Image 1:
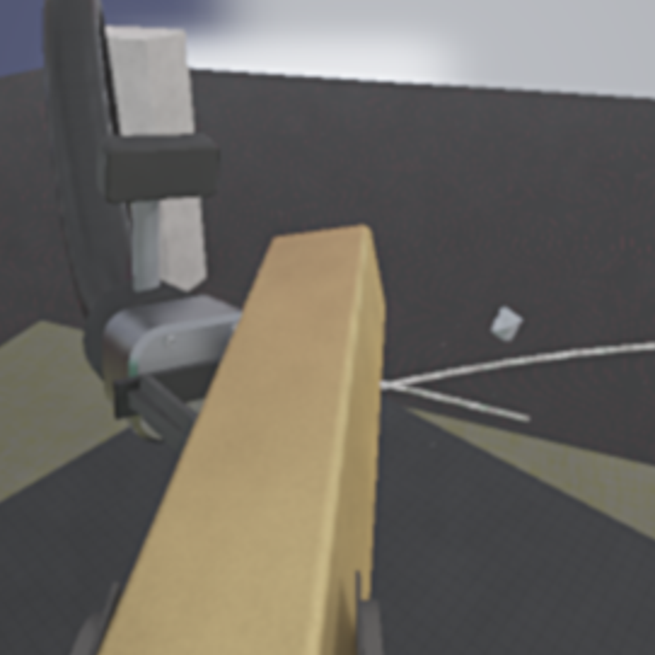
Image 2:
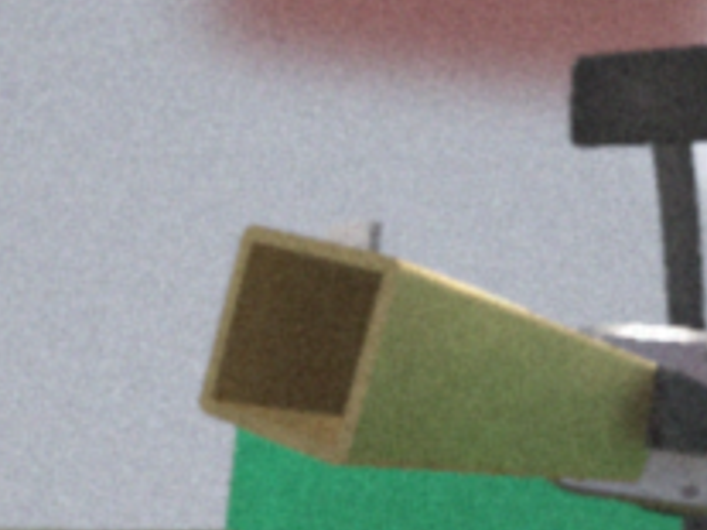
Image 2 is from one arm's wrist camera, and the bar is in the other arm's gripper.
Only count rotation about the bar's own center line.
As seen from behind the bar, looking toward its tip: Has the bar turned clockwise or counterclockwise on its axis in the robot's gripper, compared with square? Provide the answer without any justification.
counterclockwise
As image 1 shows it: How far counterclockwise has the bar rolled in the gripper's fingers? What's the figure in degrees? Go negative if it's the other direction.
10
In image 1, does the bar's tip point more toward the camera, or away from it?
away
